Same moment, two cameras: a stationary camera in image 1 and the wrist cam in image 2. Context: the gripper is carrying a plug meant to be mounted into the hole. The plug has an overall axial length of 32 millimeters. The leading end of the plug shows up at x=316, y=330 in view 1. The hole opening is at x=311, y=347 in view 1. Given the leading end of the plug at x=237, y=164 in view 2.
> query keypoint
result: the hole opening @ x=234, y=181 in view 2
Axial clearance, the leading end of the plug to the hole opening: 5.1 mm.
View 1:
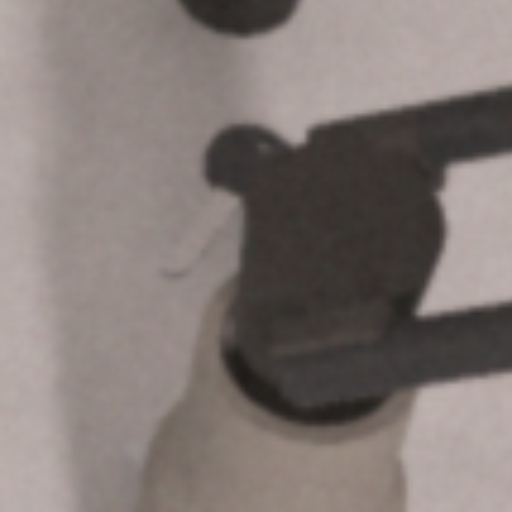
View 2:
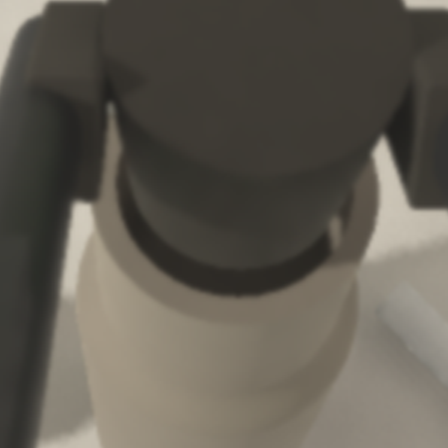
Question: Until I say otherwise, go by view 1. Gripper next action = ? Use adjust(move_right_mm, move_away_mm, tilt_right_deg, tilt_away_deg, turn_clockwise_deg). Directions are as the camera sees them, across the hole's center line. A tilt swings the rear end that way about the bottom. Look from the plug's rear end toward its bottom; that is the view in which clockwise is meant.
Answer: adjust(-0.1, 0.0, 0, 0, 0)
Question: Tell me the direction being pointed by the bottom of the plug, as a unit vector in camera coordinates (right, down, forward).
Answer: [-0.06, 0.62, 0.78]
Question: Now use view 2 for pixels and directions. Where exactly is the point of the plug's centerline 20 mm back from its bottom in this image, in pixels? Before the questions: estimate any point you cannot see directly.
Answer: x=248, y=87
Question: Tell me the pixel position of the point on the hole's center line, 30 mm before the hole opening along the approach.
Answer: x=252, y=65
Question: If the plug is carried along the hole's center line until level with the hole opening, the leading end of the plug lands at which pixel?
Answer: x=234, y=181
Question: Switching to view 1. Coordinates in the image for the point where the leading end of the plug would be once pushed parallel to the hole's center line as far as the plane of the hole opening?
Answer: x=312, y=347
